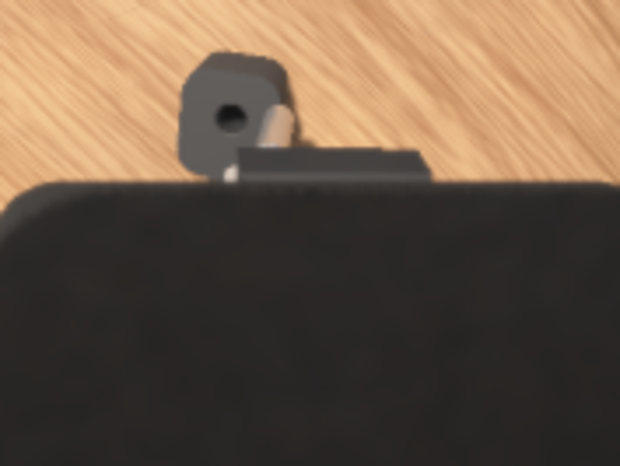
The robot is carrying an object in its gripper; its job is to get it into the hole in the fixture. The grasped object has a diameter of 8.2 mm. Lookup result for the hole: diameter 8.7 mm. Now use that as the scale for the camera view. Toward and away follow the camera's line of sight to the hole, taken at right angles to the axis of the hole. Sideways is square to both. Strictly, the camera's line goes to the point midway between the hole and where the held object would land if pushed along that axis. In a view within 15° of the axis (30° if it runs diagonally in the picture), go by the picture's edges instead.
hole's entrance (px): [231, 120]
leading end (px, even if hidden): [279, 118]
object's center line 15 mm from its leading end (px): [274, 136]
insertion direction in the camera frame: [0.19, -0.39, 0.90]
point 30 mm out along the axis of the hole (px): [209, 157]
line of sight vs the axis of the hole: 21°

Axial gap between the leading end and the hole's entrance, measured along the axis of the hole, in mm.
Can't tell exactly at this size: about 0 to 18 mm. A closer look would help.
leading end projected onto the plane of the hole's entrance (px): [280, 114]
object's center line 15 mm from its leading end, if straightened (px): [272, 135]

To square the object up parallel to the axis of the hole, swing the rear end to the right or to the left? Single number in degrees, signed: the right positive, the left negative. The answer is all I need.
-3

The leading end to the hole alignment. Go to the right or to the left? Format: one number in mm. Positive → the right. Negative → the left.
-11.7

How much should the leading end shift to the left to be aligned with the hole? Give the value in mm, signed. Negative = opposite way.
11.7

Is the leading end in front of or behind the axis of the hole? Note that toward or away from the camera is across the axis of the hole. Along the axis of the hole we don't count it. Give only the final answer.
in front

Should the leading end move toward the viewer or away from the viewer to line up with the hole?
away
